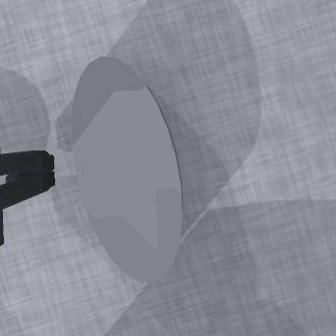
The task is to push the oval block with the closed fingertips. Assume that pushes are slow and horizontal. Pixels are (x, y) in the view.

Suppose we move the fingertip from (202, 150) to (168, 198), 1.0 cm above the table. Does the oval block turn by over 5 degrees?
Yes
